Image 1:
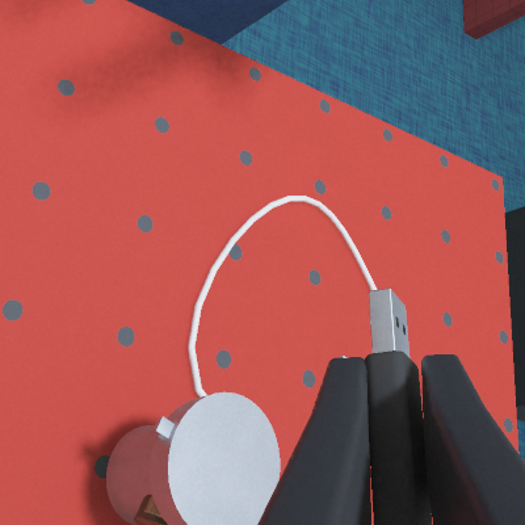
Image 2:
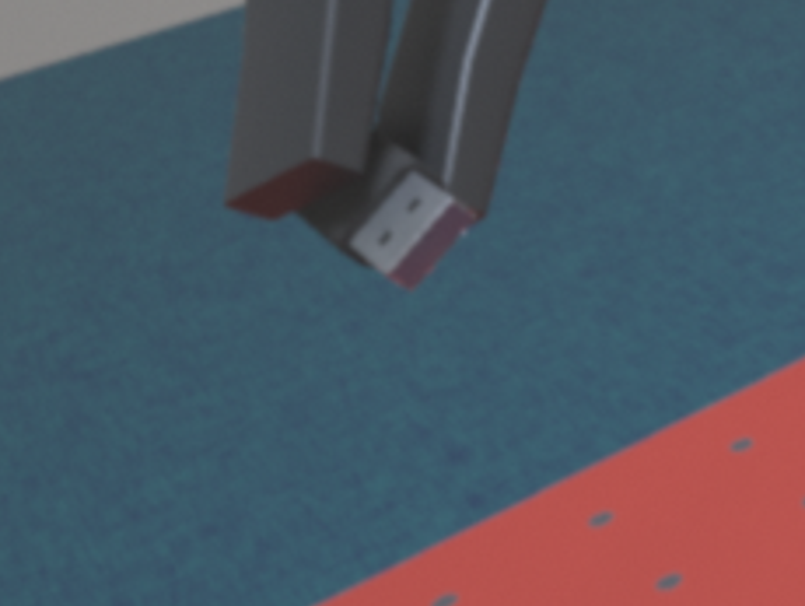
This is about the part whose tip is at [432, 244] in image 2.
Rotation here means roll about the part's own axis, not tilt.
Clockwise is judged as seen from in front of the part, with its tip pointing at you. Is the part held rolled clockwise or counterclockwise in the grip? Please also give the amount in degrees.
15° clockwise
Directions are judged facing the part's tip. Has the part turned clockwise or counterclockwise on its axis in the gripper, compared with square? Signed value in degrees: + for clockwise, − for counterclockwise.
15
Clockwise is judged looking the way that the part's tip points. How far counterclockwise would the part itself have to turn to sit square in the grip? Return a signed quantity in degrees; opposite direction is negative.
-15
